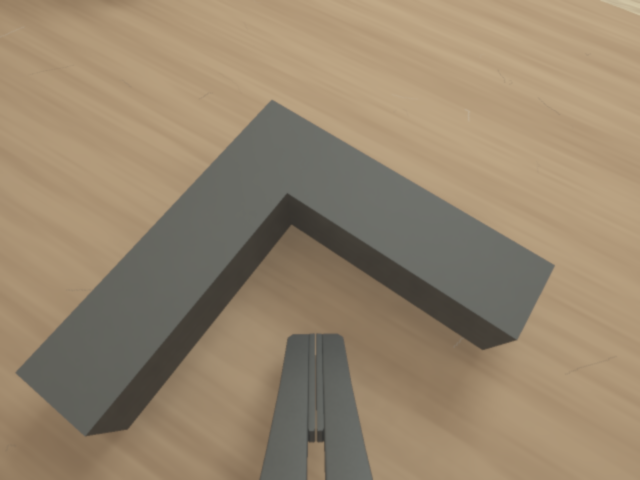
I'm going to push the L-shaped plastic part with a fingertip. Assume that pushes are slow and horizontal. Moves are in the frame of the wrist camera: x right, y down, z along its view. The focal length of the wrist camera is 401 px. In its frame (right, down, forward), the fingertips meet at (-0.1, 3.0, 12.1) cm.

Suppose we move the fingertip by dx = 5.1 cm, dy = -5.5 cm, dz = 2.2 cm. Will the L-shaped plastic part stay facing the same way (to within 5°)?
No.
